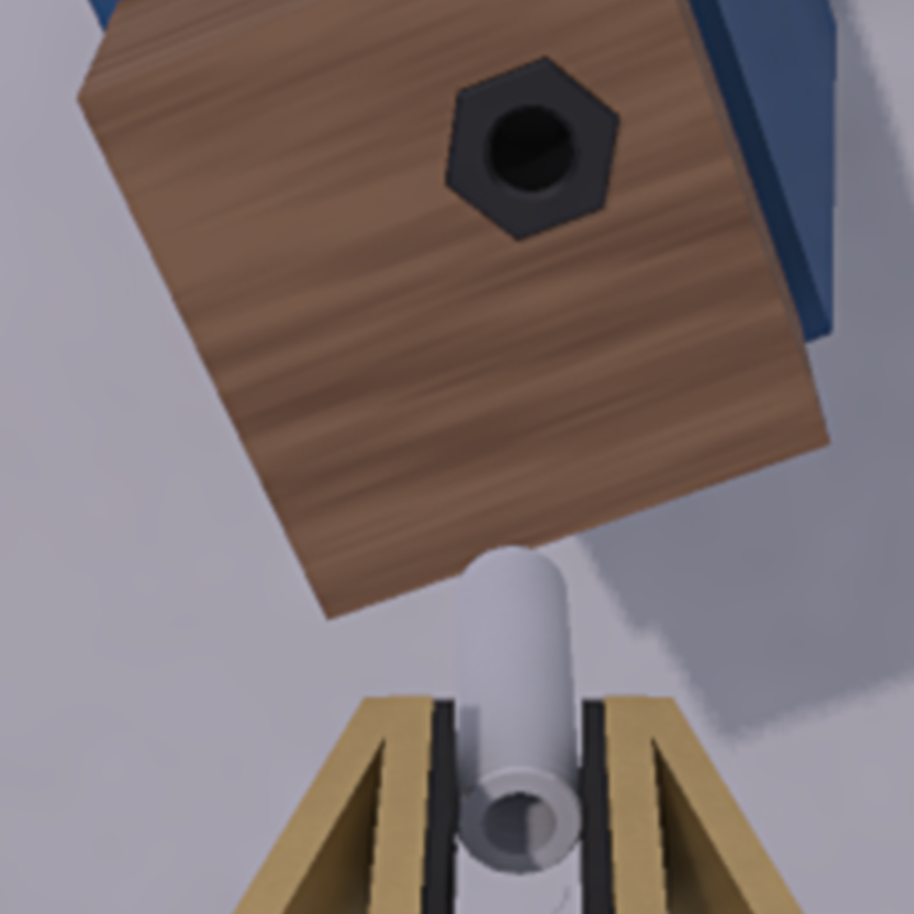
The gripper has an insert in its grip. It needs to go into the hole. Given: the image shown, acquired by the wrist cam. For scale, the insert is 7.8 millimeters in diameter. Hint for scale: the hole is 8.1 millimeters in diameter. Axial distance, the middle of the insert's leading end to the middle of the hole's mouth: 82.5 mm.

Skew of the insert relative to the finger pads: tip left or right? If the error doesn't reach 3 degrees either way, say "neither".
neither

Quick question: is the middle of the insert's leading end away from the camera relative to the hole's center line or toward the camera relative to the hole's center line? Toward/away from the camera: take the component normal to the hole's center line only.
Away

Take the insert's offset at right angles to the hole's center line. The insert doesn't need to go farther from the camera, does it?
No, it doesn't.
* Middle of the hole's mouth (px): [531, 153]
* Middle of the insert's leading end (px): [512, 596]
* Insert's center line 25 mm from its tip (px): [518, 782]
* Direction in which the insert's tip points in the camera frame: [-0.02, -0.54, 0.84]
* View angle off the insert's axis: 27 degrees
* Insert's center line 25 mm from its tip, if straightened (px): [514, 782]
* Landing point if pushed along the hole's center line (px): [507, 200]
